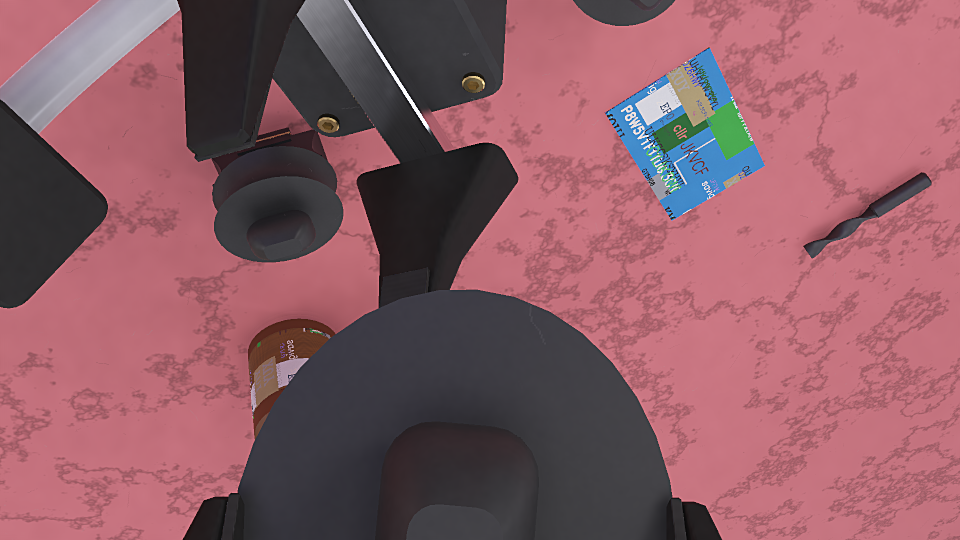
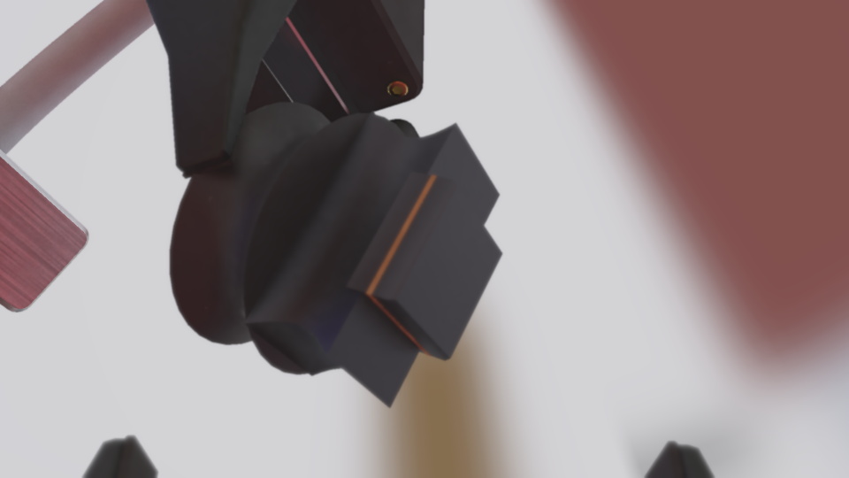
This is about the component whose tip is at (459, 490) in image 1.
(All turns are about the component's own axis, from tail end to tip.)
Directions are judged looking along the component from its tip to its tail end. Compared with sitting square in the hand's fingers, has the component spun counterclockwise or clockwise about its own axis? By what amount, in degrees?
Counterclockwise, 4°
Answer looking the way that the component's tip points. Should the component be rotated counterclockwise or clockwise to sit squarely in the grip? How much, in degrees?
Counterclockwise, 4°
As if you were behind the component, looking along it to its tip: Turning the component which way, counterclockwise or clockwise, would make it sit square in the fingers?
Counterclockwise
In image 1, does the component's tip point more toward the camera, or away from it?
Away
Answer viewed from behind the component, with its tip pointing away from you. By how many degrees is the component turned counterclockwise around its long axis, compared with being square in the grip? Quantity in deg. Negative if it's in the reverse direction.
-4
